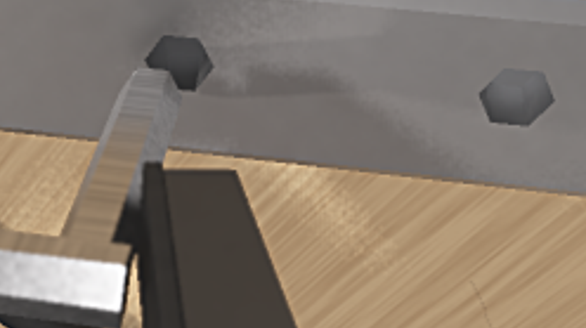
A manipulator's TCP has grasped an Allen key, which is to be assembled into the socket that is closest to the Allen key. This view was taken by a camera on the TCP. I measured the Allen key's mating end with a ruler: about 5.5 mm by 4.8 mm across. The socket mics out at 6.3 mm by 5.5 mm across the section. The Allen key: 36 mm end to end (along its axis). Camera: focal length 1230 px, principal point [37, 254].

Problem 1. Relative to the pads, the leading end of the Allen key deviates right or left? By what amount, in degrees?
13° right
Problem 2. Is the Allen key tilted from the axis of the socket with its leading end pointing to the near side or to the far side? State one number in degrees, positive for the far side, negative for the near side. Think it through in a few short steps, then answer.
If it were straight, the Allen key would be seen about 32° from end-on
It's seen about 23° from end-on
Its rear end leans 32 - 23 = 9° to the near side, so its leading end points to the far side
Answer: 9
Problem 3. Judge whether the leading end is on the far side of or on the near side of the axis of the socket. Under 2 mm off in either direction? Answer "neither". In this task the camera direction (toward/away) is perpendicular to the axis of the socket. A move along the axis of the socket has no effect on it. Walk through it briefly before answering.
Leading end at [151, 93], socket at [179, 63]
Gap along the axis ≈ 3.9 mm
Pushed straight in, it lands at [157, 70]
Its miss has a component of 12.0 px to the far side
Scale that way ≈ 9.67 px/mm
Offset = 12.0 / 9.67 = 1.2 mm
Answer: neither
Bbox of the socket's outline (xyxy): [146, 35, 212, 91]
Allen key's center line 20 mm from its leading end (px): [115, 193]
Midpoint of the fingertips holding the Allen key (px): [28, 212]
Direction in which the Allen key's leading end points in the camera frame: [0.21, -0.48, 0.85]
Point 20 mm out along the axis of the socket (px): [146, 193]
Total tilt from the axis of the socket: 9°
